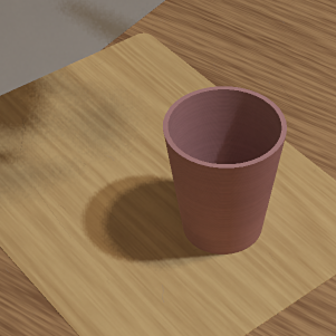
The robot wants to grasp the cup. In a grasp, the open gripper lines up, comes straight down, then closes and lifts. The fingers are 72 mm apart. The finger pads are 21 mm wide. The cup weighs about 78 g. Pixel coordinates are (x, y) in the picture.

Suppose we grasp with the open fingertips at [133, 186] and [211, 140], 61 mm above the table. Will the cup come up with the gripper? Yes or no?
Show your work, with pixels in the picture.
Way in: a finger hits the cup at [205, 91].
Answer: No
